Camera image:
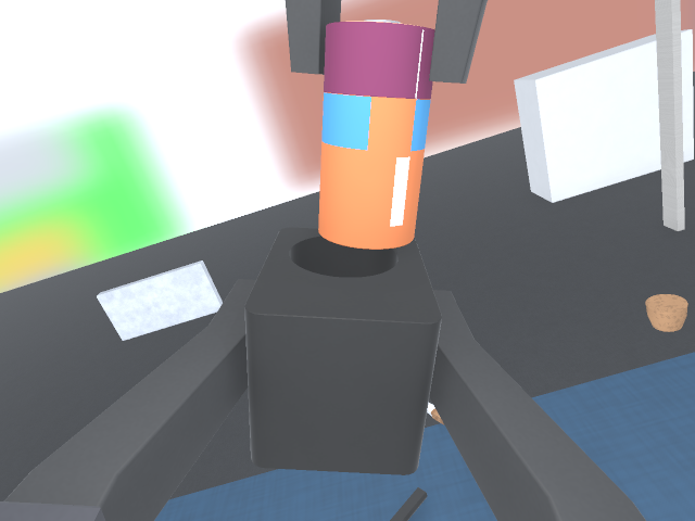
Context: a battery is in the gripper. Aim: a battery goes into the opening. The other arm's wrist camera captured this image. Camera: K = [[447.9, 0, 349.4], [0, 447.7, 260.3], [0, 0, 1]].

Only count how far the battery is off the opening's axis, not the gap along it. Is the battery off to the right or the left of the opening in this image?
The right
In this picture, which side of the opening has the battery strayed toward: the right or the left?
It has strayed toward the right.
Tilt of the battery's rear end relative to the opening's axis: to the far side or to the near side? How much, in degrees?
2° to the far side
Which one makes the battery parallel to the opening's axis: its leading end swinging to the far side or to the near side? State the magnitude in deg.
2° to the far side
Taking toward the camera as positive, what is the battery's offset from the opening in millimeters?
-14.5 mm
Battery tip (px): [366, 233]
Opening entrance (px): [343, 254]
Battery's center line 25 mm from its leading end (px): [373, 139]
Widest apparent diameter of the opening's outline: 109 px
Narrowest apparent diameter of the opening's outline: 42 px
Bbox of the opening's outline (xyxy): [289, 235, 398, 277]
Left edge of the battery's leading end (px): [318, 230]
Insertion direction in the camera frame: [-0.06, 0.92, 0.40]
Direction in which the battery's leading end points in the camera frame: [-0.06, 0.93, 0.37]
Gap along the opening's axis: 0.5 mm
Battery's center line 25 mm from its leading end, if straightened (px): [373, 139]
